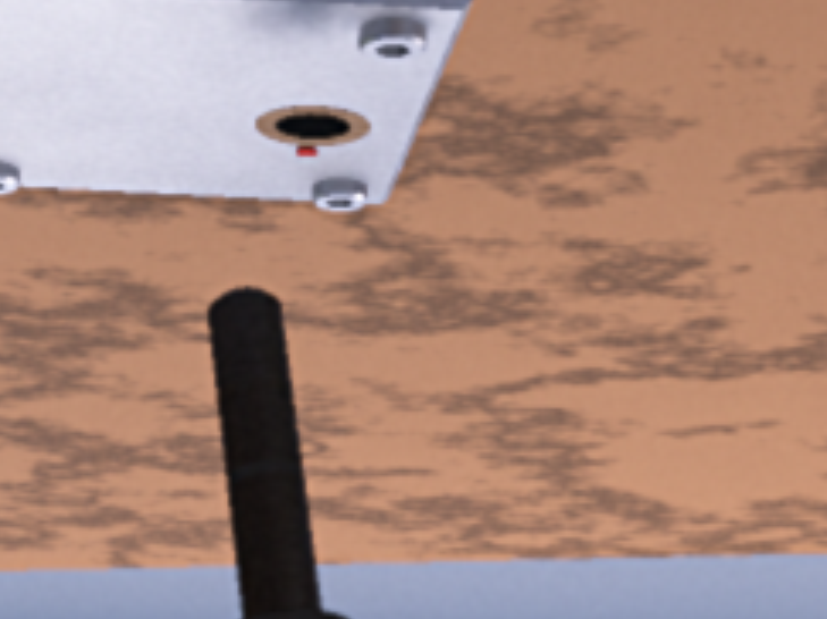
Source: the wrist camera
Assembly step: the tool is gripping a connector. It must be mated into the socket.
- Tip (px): [243, 300]
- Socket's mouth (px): [312, 126]
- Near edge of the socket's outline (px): [313, 112]
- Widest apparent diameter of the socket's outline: 77 px
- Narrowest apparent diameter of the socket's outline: 27 px
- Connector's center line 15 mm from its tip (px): [263, 460]
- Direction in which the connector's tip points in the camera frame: [-0.12, -0.90, 0.43]
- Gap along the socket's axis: 18.1 mm
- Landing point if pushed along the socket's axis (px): [249, 95]
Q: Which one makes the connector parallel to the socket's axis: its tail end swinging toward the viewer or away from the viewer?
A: Away
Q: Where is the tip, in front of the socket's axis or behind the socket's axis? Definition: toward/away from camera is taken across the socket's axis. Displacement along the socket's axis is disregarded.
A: In front
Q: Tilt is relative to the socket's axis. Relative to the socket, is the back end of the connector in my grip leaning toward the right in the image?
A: Yes
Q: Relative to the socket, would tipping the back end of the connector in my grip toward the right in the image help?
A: No
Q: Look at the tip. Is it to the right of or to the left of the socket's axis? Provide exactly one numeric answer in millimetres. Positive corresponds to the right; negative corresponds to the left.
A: -5.6
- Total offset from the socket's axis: 9.0 mm
